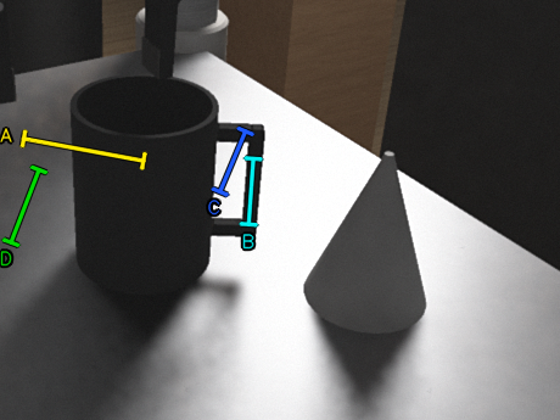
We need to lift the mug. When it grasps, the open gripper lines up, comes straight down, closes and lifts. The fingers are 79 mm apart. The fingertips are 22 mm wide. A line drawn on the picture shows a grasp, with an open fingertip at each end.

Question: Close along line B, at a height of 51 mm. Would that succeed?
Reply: Yes.
